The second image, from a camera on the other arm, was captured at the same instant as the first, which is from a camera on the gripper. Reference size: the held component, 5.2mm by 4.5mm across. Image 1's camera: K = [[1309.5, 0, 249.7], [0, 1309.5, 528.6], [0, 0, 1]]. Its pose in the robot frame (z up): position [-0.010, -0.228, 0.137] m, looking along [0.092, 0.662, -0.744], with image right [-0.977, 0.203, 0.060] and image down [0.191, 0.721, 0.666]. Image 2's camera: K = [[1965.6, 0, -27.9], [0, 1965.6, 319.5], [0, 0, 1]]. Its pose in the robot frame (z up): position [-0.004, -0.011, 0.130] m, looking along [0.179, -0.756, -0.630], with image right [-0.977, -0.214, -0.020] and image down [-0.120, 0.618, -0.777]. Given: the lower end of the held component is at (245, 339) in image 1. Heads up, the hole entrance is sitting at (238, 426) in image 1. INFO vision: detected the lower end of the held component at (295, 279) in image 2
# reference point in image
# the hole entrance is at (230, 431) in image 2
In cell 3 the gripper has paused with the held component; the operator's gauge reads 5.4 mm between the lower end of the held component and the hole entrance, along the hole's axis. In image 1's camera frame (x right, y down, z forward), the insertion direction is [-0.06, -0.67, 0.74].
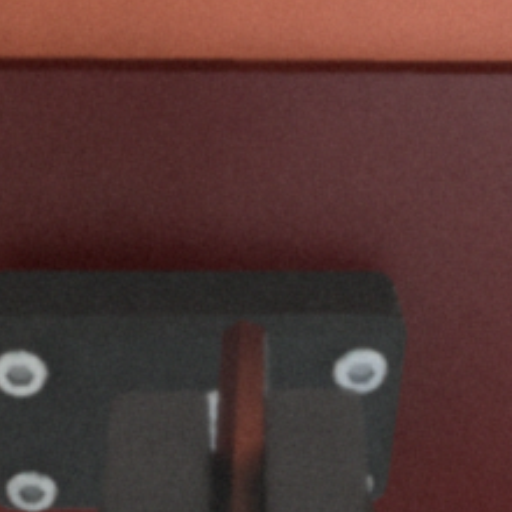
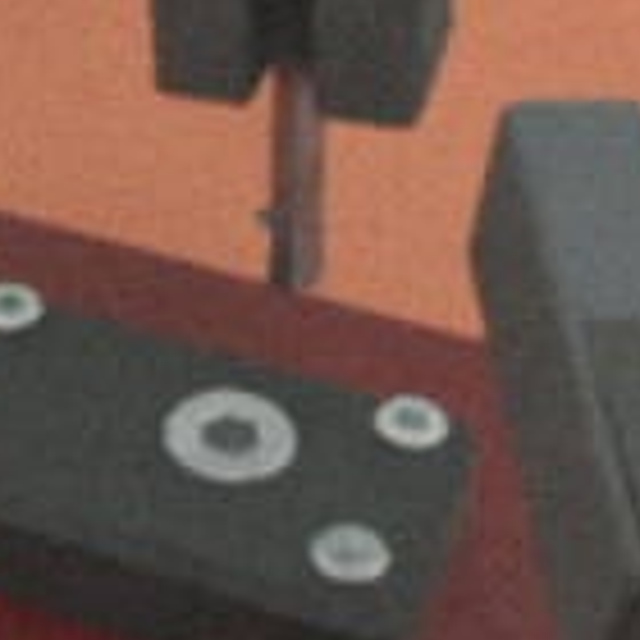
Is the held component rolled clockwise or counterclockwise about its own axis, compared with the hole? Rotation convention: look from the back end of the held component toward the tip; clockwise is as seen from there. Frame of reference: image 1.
Clockwise

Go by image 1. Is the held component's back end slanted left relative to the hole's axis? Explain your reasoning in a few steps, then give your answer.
Tip at (245, 339)
20 mm back along its center line: (240, 449)
If it were straight, that would be at (257, 458)
The difference has a component of 16.2 px left
At about 10.72 px/mm, that's 16.2 / 10.72 = 1.5 mm
Its back end leans asin(1.5 / 20) = 4° that way, so its tip points right
Answer: Yes

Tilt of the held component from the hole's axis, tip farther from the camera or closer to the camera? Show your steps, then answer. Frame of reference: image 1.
If it were straight, the held component would be seen about 34° from end-on
It's seen about 31° from end-on
Its back end leans 34 - 31 = 3° closer to the camera, so its tip points farther from the camera
Answer: Farther

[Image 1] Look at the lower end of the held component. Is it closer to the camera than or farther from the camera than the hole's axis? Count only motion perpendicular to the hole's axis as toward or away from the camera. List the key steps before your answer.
Image 1: tip at (245, 339), hole at (238, 426)
Image 2: tip at (295, 279), hole at (230, 431)
Let g be the gap along the axis, d the offset away from image 1's camera, and s the offset to the right in image 1
s ≈ 1.7 mm
In image 1 it looks -9.1 mm out along the axis: 0.61 g + 0.79 d - 0.01 s = -9.1
In image 2 it looks 14.0 mm out along the axis: 0.74 g - 0.66 d - 0.13 s = 14.0
Solving: g = 5.3 mm, d = -15.6 mm
Answer: Closer
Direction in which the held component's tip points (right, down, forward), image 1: [0.02, -0.63, 0.78]
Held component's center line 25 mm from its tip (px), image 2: (302, 24)
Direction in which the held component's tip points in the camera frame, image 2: [0.07, 0.82, 0.56]
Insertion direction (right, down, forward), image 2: [0.02, 0.78, 0.63]
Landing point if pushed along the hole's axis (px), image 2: (290, 326)
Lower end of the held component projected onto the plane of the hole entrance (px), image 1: (242, 311)
